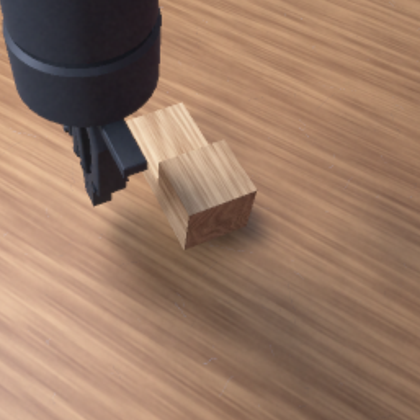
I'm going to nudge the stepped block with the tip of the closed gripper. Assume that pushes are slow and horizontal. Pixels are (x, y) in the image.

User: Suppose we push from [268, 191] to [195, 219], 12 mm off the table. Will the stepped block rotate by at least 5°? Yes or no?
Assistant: Yes
